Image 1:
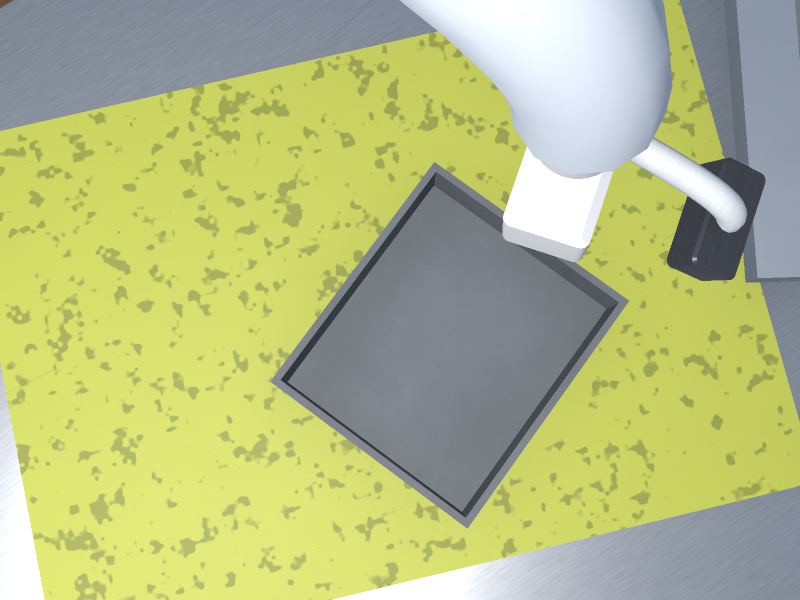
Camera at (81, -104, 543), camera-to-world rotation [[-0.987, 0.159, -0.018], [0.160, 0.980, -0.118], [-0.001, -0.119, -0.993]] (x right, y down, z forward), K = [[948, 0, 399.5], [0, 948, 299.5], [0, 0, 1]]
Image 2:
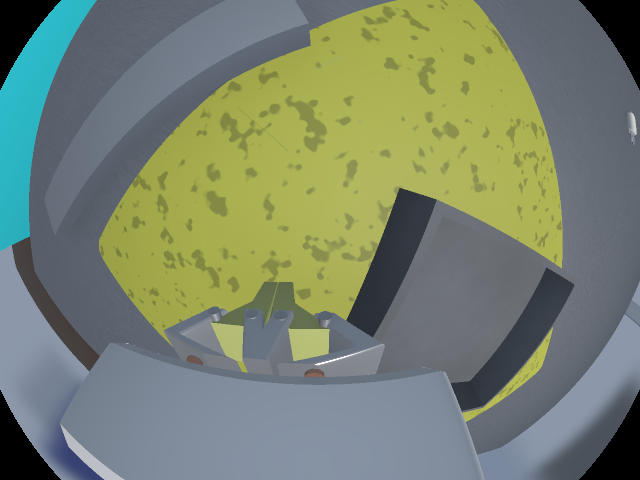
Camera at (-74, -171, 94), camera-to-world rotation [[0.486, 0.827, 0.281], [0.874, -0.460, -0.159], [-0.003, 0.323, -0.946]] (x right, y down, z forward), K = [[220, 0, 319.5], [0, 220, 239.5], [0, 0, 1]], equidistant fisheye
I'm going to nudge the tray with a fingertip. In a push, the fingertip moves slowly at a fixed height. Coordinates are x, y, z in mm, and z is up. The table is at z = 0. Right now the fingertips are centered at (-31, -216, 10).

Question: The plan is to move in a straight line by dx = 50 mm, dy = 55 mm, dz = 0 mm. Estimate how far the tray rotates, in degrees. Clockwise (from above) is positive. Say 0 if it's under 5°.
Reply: 0

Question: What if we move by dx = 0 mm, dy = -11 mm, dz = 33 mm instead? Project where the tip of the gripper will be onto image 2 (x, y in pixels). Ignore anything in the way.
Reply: (245, 360)

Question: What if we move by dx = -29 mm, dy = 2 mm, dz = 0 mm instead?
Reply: (248, 248)

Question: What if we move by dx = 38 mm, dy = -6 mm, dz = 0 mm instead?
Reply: (310, 354)
